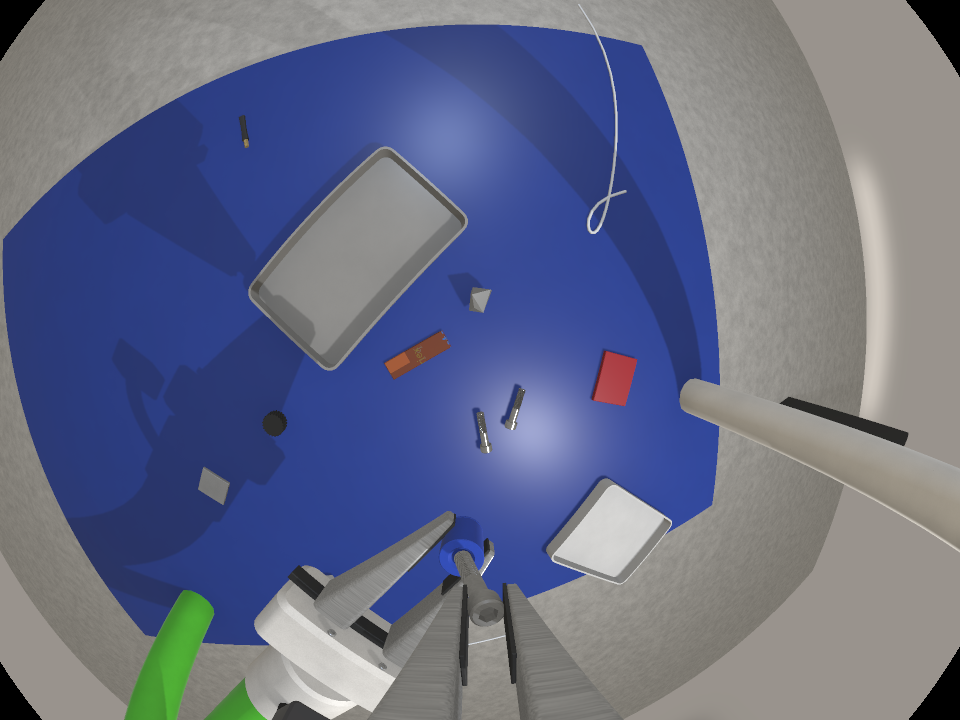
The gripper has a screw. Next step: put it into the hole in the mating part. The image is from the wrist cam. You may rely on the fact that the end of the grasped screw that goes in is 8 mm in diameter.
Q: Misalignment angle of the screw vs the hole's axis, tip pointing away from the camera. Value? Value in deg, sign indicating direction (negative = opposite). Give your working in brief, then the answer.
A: Tip at (462, 557)
30 mm back along its center line: (478, 593)
If it were straight, that would be at (459, 595)
The difference has a component of 1.8 px toward the camera
At about 2.07 px/mm, that's 1.8 / 2.07 = 0.9 mm
Its back end leans asin(0.9 / 30) = 2° that way, so its tip points away from the camera
Answer: 2

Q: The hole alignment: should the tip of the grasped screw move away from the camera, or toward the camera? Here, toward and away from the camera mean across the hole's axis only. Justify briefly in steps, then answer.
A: Tip at (462, 557), hole at (461, 558)
Gap along the axis ≈ 3.3 mm
Pushed straight in, it lands at (462, 554)
Its miss has a component of 4.6 px toward the camera
Scale that way ≈ 1.84 px/mm
Offset = 4.6 / 1.84 = 2.5 mm
Answer: Away

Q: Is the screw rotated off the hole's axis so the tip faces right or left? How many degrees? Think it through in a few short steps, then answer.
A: Tip at (462, 557)
30 mm back along its center line: (478, 593)
If it were straight, that would be at (459, 595)
The difference has a component of 18.9 px right
At about 2.75 px/mm, that's 18.9 / 2.75 = 6.9 mm
Its back end leans asin(6.9 / 30) = 13° that way, so its tip points left
Answer: 13 deg left
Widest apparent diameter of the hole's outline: 21 px
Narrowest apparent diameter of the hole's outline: 17 px
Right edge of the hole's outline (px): (471, 559)
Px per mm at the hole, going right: 2.2
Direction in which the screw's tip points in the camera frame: [-0.23, 0.05, 0.97]
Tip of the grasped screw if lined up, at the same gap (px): (461, 562)
